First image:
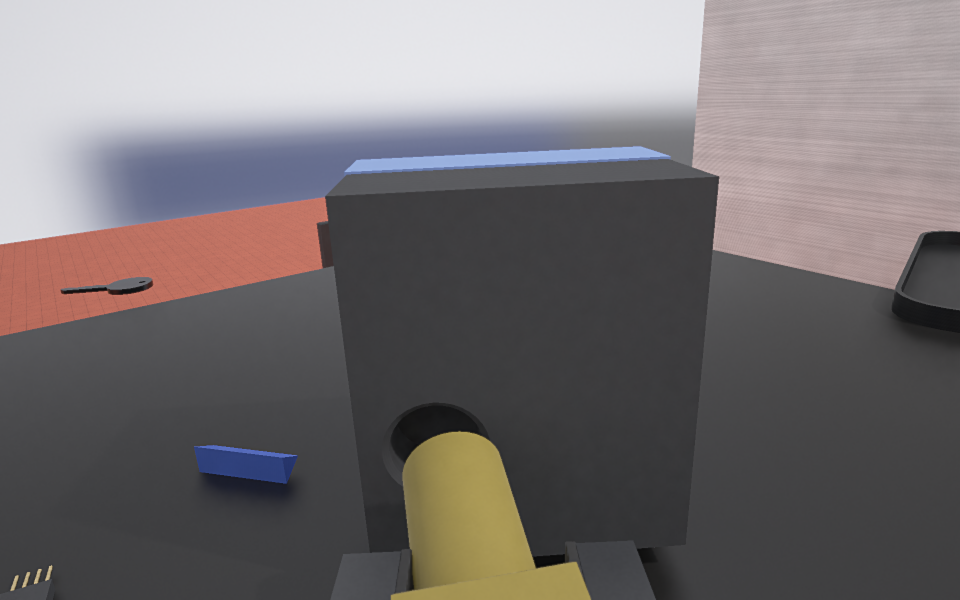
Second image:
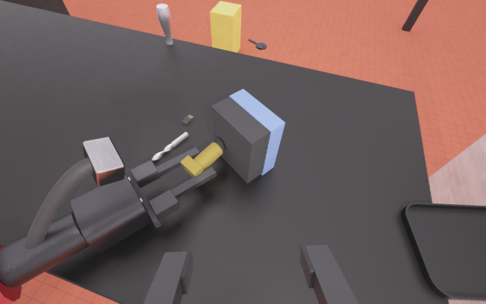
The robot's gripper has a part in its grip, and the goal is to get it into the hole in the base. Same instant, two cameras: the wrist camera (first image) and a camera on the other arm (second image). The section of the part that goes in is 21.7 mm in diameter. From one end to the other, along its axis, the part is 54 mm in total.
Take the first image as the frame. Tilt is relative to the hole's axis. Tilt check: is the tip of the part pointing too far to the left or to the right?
left

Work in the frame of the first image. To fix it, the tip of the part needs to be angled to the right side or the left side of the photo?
It needs to be angled to the right side.

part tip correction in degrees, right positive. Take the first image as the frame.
7

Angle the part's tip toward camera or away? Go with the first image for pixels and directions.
away

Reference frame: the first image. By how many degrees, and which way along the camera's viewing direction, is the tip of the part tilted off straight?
8° toward the camera

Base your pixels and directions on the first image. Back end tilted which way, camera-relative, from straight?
Away from the camera.

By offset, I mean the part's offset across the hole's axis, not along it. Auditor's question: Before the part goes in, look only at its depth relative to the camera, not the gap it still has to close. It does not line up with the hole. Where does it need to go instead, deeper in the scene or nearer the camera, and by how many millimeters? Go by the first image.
Deeper in the scene, 1.2 mm

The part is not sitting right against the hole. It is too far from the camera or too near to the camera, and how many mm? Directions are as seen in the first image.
Too near to the camera, by 1.2 mm.

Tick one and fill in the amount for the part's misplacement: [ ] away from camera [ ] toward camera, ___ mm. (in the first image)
Toward camera, 1.2 mm

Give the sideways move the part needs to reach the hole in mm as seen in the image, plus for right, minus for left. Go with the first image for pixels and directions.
-3.3 mm
